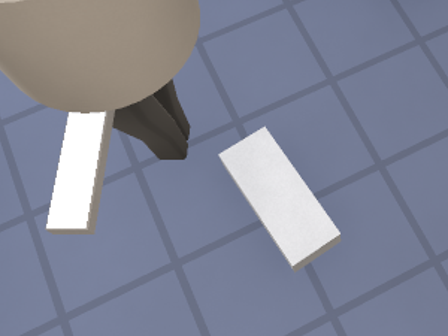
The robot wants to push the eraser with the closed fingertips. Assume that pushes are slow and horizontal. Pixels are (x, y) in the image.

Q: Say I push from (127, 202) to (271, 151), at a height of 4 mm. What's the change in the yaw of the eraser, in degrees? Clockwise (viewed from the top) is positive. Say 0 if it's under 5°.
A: 37
